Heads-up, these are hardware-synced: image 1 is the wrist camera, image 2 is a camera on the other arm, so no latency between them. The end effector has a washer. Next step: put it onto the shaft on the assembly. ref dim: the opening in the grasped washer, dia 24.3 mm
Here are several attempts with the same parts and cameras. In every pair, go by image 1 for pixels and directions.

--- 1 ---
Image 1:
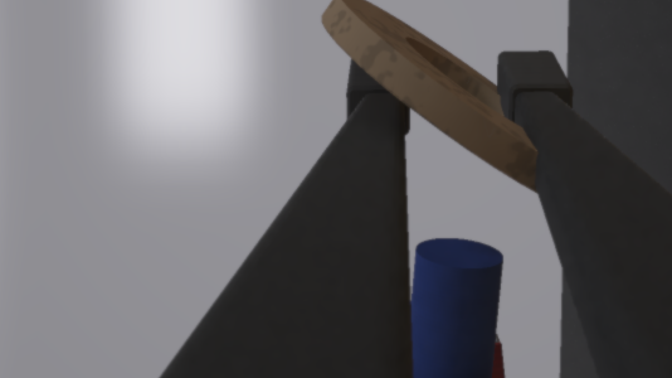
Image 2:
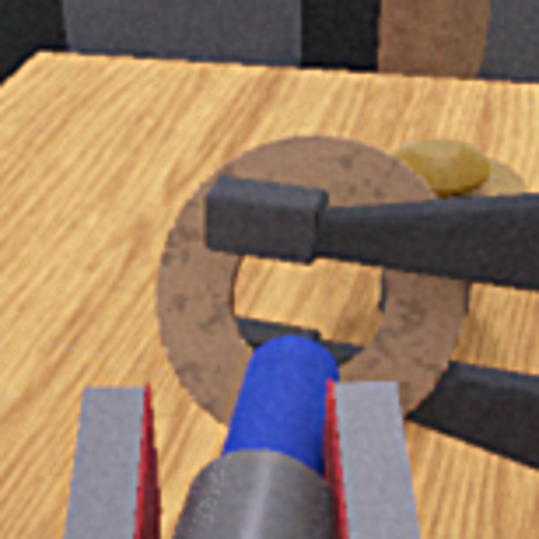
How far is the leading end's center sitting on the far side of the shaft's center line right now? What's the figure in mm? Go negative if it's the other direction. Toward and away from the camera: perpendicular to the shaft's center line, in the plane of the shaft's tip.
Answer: 0.2

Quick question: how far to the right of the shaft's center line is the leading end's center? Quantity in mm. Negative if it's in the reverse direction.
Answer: -2.7
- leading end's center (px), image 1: (454, 109)
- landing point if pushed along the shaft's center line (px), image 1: (441, 250)
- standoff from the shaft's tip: 21.7 mm

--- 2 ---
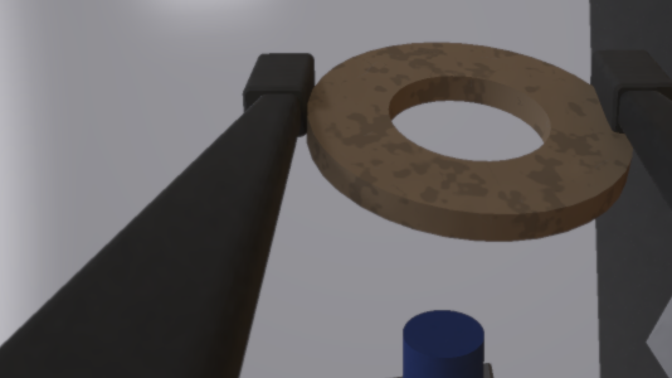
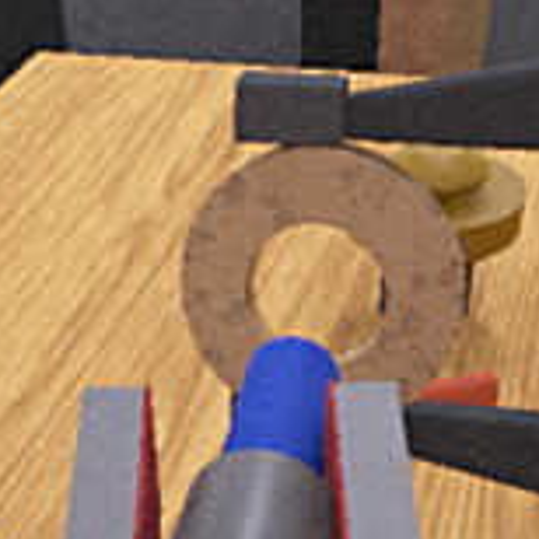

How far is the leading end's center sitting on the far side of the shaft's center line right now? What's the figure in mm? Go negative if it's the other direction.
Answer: 0.3

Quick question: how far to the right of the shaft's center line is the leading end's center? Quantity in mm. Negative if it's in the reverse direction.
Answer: 3.1

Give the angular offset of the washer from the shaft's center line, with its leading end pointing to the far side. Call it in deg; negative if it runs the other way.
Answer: 9
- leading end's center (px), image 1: (465, 141)
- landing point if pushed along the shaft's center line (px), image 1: (462, 332)
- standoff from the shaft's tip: 33.4 mm

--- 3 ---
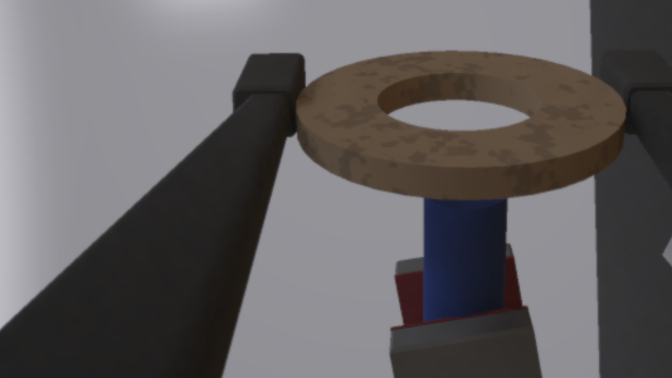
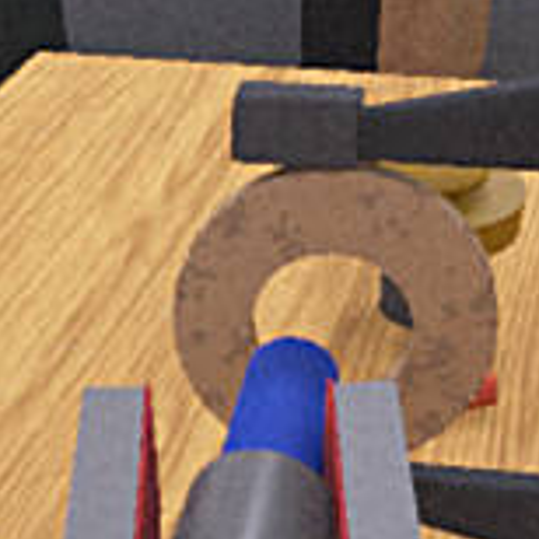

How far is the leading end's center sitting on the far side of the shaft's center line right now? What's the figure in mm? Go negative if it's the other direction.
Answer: -4.3

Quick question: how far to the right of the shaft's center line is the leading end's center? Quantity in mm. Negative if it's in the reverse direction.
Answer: -1.3

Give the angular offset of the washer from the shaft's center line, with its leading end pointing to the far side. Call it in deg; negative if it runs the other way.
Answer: 0
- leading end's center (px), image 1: (458, 128)
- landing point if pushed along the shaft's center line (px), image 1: (457, 201)
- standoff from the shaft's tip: 12.1 mm
